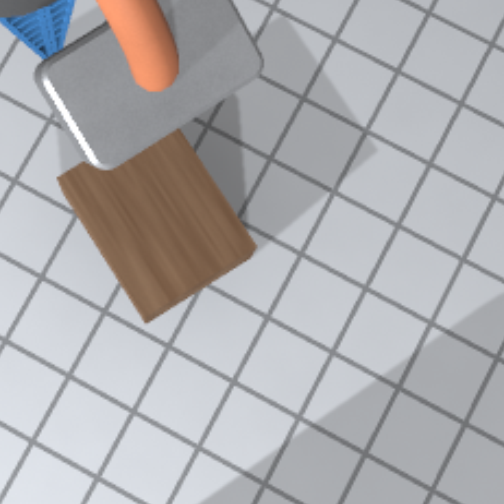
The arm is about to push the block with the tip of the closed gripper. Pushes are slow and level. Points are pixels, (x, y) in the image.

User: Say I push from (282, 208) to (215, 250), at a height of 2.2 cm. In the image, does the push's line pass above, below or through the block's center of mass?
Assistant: Below it

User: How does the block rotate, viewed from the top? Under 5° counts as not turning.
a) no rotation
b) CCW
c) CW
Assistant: c
